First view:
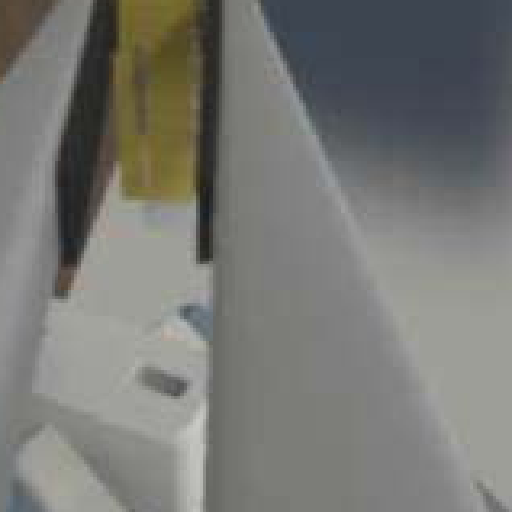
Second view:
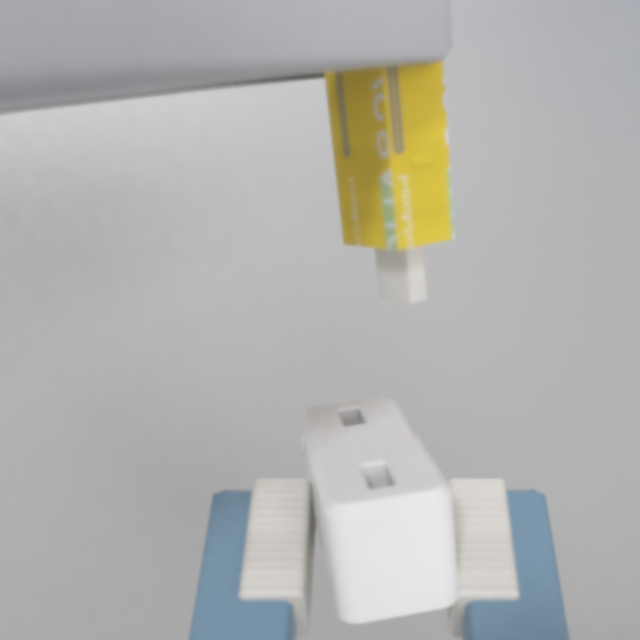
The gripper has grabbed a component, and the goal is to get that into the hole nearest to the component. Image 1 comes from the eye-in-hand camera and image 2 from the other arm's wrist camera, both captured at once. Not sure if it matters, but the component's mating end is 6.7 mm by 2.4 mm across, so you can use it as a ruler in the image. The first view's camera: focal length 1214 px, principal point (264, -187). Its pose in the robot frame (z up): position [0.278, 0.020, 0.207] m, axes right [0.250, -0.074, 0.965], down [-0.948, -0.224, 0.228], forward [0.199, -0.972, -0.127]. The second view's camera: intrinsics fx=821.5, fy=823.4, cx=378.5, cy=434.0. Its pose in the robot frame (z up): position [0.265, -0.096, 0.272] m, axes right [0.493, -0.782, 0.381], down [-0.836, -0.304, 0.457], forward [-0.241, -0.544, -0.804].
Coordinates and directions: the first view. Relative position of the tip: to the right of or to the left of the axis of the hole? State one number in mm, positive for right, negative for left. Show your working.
Tip at (170, 221), hole at (159, 379)
Gap along the axis ≈ 21.8 mm
Pushed straight in, it lands at (173, 350)
Its miss has a component of 15.0 px right
Scale that way ≈ 7.39 px/mm
Offset = 15.0 / 7.39 = 2.0 mm
Answer: 2.0

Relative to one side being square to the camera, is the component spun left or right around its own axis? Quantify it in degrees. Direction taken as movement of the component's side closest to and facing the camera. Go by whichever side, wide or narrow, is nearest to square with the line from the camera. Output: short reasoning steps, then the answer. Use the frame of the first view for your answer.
Across its tip, its midline runs from (145, 222) to (195, 221)
Square to the camera, that would run from (144, 223) to (195, 219)
So it's rolled about 5° left
Answer: 5° left

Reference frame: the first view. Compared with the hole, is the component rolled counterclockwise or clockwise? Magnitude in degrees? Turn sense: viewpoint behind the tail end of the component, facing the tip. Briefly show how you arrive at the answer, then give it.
Across its tip, its midline runs from (145, 222) to (195, 221)
Matched to the hole, that would run from (148, 215) to (193, 228)
So it's rolled about 24° counterclockwise
Answer: 24° counterclockwise

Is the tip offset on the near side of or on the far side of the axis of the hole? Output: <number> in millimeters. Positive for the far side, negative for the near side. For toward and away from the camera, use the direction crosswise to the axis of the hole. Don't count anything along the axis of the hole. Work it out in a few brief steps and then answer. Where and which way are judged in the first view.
The first view: tip at (170, 221), hole at (159, 379)
The second view: tip at (402, 299), hole at (377, 474)
Let g be the gap along the axis, d the offset away from the first view's camera, and s the offset to the right in the first view
s ≈ 2.0 mm
In the first view it looks 18.7 mm out along the axis: 0.7 g + 0.72 d - 0.01 s = 18.7
In the second view it looks 5.1 mm across the axis (right is positive): 0.8 d + 0.59 s = 5.1
Solving: g = 21.7 mm, d = 4.9 mm
Answer: 4.9
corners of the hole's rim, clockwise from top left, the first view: (140, 361), (190, 379), (179, 397), (128, 379)
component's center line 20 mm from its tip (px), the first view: (164, 91)
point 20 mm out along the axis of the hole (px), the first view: (155, 259)
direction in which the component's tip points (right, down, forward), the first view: [0.01, 0.94, 0.35]
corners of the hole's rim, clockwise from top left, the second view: (360, 464), (384, 460), (396, 484), (370, 488)
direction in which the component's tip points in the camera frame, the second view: [0.10, 0.93, 0.35]
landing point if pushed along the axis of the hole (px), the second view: (416, 466)
